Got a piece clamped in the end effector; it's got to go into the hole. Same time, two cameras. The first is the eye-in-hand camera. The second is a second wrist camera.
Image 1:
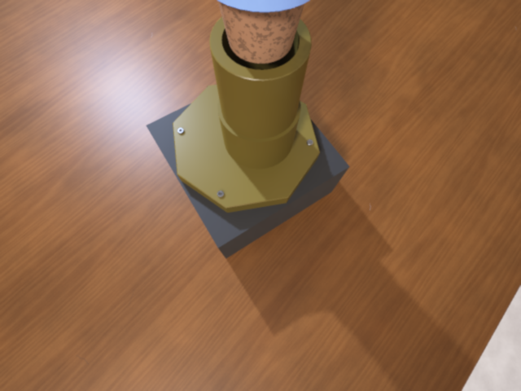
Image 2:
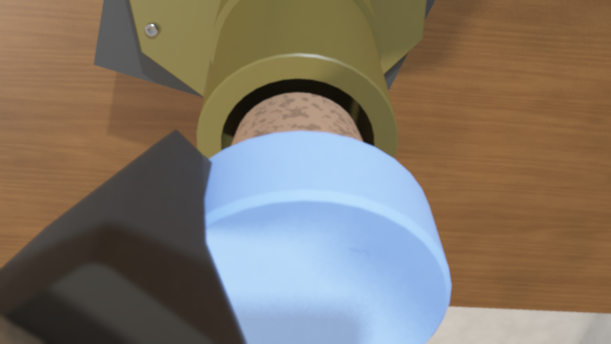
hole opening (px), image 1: (260,39)
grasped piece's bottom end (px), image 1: (260,38)
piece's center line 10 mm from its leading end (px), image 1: (261,16)
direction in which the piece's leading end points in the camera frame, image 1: [-0.02, 0.35, 0.94]
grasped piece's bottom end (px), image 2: (297,148)
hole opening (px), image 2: (297,147)
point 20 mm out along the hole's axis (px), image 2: (298,206)
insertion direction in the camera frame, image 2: [-0.02, -0.61, 0.79]
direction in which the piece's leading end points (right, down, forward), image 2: [-0.03, -0.61, 0.80]
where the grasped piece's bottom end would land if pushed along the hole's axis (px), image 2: (297,147)
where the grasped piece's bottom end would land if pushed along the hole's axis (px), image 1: (260,39)
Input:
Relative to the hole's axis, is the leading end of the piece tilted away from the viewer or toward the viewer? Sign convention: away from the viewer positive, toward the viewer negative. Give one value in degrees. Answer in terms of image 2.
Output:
0
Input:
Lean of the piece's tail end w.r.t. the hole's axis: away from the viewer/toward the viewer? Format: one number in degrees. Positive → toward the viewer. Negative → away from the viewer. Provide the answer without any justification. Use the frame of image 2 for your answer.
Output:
0
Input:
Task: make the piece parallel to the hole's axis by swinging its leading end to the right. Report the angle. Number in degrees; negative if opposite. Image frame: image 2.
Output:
0
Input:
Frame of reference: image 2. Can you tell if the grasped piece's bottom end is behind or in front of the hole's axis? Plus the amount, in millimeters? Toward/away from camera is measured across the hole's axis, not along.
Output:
0.1 mm behind
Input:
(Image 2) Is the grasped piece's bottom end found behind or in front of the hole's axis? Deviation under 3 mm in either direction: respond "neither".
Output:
neither
